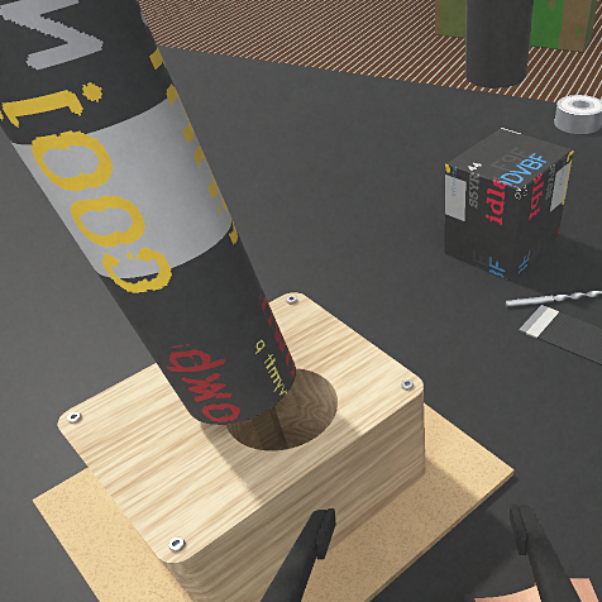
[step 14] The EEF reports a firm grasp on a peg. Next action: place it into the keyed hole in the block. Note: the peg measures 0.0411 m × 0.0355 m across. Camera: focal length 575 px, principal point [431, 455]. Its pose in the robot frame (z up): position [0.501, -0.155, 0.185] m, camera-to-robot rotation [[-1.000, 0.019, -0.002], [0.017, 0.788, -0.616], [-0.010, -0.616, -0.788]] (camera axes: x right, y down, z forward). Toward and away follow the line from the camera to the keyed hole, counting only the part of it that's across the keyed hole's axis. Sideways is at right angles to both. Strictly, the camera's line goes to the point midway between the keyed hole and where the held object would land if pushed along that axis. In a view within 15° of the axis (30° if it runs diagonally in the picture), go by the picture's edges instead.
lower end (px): [242, 387]
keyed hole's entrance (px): [281, 407]
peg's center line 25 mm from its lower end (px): [207, 320]
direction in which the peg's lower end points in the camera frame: [0.17, 0.66, 0.73]
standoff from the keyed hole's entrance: 6.4 mm
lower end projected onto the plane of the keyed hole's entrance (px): [248, 401]
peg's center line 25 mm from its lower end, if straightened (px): [218, 323]
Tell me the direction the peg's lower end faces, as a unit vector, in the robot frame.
[-0.15, 0.08, -0.99]
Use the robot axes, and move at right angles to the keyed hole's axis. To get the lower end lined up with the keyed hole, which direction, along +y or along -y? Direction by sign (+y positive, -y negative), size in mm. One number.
2.8
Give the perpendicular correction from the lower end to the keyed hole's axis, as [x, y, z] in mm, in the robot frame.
[-11.2, 2.8, 0.0]
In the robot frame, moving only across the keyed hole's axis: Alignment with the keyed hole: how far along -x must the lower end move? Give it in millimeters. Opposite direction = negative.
11.2
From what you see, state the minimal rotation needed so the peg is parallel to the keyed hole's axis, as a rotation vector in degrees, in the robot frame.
[-4, -9, 0]
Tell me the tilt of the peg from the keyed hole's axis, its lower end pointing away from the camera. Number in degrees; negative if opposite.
-7.5
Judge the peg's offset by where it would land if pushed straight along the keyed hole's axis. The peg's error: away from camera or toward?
Away from the camera.
